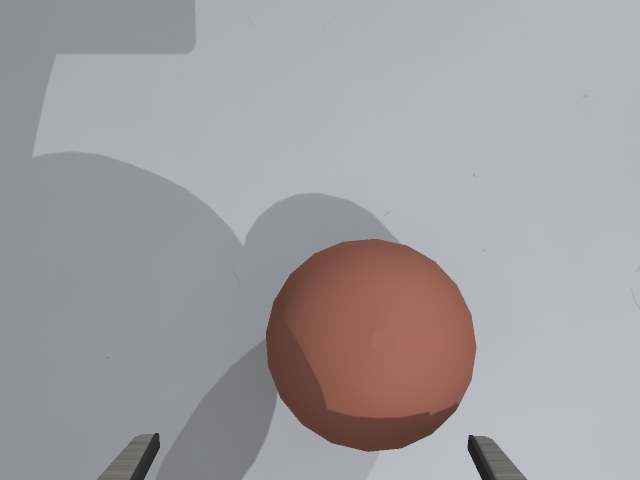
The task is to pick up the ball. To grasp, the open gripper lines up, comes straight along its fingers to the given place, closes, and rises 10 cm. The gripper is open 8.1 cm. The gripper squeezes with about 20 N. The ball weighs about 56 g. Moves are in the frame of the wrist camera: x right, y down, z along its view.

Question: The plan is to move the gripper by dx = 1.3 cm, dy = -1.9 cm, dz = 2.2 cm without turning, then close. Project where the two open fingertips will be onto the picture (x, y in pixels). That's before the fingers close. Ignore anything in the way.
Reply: (226, 349) and (487, 351)

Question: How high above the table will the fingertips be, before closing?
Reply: 1.2 cm

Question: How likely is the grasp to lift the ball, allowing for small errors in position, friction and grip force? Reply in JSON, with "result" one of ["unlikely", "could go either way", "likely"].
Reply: {"result": "likely"}

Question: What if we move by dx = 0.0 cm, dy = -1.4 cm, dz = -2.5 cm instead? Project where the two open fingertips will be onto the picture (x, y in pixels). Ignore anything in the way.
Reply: (118, 425) and (505, 427)
